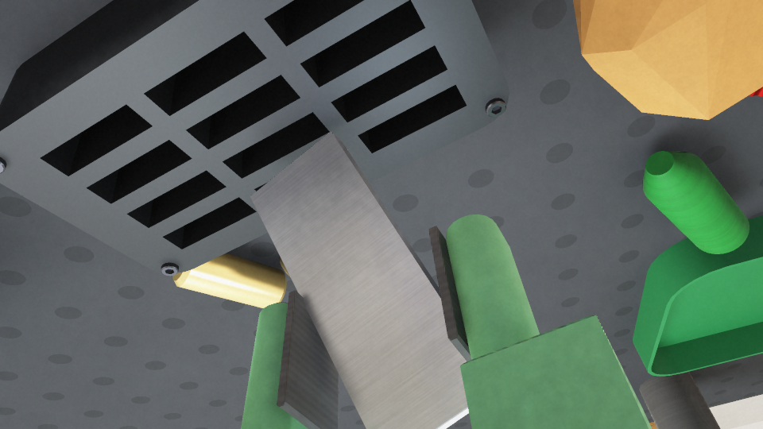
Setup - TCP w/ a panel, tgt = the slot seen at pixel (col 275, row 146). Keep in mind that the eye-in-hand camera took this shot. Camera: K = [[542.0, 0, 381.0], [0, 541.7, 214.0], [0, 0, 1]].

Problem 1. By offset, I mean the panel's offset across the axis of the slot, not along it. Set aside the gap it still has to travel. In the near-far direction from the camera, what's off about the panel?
It's too far from the camera.
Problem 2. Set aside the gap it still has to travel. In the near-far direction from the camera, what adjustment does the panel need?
Move it nearer the camera.
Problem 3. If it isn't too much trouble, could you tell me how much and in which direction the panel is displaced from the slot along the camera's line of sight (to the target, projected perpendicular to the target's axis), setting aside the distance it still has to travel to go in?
0.6 mm away from the camera
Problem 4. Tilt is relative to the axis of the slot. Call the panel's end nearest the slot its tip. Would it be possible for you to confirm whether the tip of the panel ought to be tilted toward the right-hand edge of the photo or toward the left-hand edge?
It ought to be tilted toward the right-hand edge.
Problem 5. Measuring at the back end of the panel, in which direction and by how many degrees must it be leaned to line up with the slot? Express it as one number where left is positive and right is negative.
+20°
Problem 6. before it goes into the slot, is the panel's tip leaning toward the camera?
yes
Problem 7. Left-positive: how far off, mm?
-5.2 mm
